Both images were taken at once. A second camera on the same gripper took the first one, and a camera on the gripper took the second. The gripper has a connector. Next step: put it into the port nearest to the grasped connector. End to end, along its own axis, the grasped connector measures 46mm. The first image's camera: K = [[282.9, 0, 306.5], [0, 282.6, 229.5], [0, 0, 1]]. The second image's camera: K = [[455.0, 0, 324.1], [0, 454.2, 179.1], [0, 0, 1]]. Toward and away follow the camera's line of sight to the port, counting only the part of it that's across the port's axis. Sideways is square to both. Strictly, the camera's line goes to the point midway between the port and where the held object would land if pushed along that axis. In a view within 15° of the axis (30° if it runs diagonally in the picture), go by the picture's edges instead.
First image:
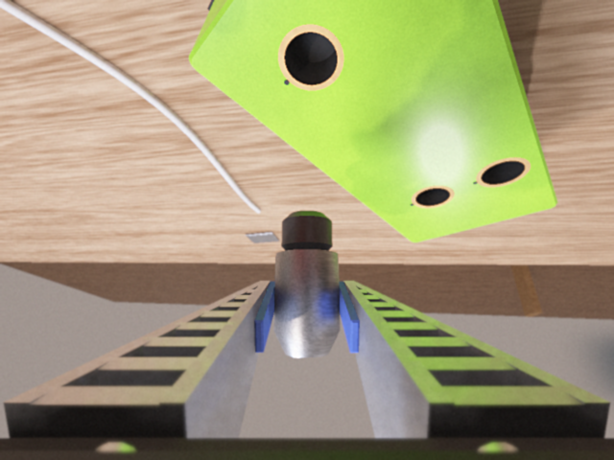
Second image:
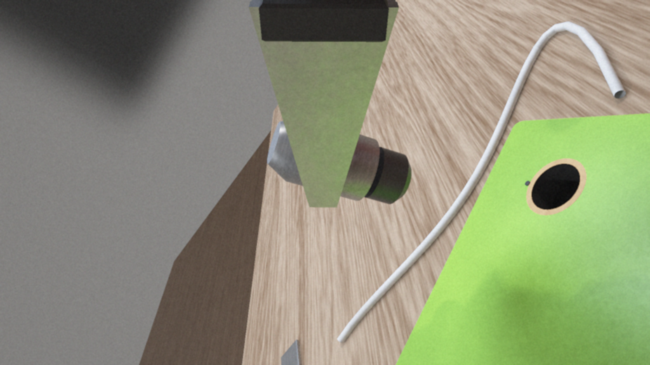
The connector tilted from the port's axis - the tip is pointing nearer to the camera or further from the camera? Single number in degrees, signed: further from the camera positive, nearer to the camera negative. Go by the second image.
-3
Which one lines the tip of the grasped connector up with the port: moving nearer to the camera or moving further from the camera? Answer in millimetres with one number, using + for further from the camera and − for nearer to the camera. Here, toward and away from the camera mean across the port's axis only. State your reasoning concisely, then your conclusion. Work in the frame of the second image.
The second image: tip at (402,181), port at (554,186)
The first image: tip at (307,215), port at (310,60)
Let g be the gap along the axis, d the offset away from the second image's camera, and s the offset downward in the second image
s ≈ 27.4 mm
In the second image it looks 36.3 mm out along the axis: 0.73 g + 0.68 d - 0.07 s = 36.3
In the first image it looks 4.8 mm across the axis (right is positive): -0.86 d + 0.51 s = 4.8
Solving: g = 42.4 mm, d = 10.7 mm
Final answer: -10.7
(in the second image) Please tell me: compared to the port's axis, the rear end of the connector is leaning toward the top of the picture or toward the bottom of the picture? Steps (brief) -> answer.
Tip at (402,181)
30 mm back along its center line: (319,156)
If it were straight, that would be at (331,135)
The difference has a component of 24.3 px toward the bottom of the picture
At about 3.11 px/mm, that's 24.3 / 3.11 = 7.8 mm
Its rear end leans asin(7.8 / 30) = 15° that way, so its tip points toward the top of the picture
Final answer: down
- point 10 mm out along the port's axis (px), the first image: (308,79)
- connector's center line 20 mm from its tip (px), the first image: (307,272)
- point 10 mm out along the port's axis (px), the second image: (535,172)
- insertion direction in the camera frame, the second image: [0.80, 0.48, 0.35]
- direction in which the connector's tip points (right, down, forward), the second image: [0.93, 0.27, 0.25]
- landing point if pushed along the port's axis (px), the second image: (487,235)
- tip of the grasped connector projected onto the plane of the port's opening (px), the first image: (314,130)
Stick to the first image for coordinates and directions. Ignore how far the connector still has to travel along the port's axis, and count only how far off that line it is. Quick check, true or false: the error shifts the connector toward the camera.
False
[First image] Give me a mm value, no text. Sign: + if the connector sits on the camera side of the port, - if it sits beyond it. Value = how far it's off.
-29.3
